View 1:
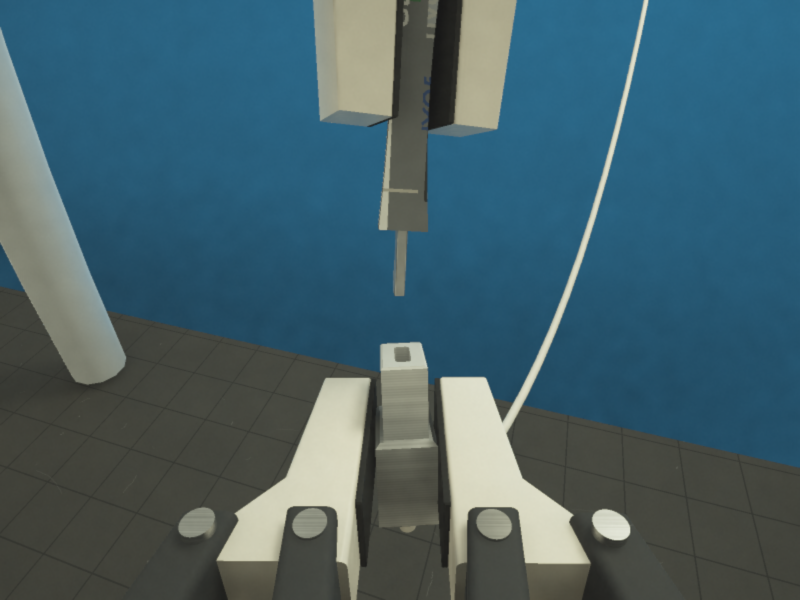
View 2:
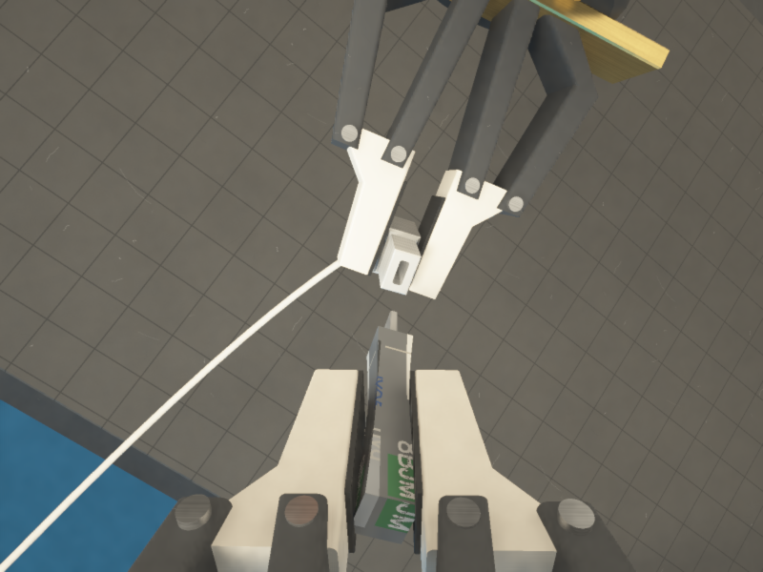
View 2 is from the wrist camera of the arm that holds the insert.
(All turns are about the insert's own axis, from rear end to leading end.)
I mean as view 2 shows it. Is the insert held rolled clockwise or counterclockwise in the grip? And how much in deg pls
18° clockwise

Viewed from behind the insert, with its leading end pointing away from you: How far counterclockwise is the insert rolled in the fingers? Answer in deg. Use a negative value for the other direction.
-18

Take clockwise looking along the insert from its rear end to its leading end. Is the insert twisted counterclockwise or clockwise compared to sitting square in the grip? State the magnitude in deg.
18° clockwise

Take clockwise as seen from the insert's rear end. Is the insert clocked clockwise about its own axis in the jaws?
yes
